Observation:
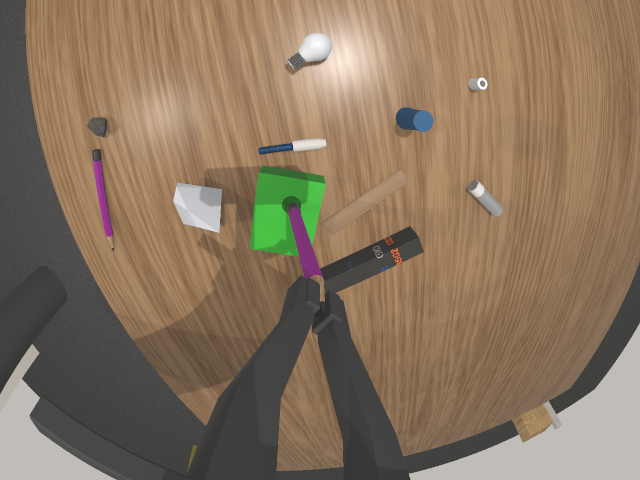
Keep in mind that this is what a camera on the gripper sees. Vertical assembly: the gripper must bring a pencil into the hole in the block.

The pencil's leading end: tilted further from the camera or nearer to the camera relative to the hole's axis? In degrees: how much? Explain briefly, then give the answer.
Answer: Leading end at (293, 207)
50 mm back along its center line: (301, 236)
If it were straight, that would be at (290, 235)
The difference has a component of 0.6 px further from the camera
At about 1.4 px/mm, that's 0.6 / 1.4 = 0.4 mm
Its rear end leans asin(0.4 / 50) = 0° that way
So: 0 degrees
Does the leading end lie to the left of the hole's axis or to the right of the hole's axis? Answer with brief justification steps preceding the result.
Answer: Leading end at (293, 207), hole at (291, 205)
Gap along the axis ≈ 8.7 mm
Pushed straight in, it lands at (293, 204)
Its miss has a component of 1.9 px to the right
Scale that way ≈ 1.2 px/mm
Offset = 1.9 / 1.2 = 1.6 mm
So: Right
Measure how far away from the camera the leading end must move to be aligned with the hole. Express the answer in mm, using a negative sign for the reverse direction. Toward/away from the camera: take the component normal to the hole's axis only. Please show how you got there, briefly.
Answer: Leading end at (293, 207), hole at (291, 205)
Gap along the axis ≈ 8.7 mm
Pushed straight in, it lands at (293, 204)
Its miss has a component of 1.3 px nearer to the camera
Scale that way ≈ 1.13 px/mm
Offset = 1.3 / 1.13 = 1.2 mm
So: 1.2
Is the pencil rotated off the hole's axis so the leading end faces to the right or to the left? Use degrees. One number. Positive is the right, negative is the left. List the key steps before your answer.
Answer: Leading end at (293, 207)
50 mm back along its center line: (301, 236)
If it were straight, that would be at (290, 235)
The difference has a component of 11.8 px to the right
At about 1.56 px/mm, that's 11.8 / 1.56 = 7.6 mm
Its rear end leans asin(7.6 / 50) = 9° that way, so its leading end points to the left
So: -9
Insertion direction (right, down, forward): [-0.03, -0.44, 0.90]
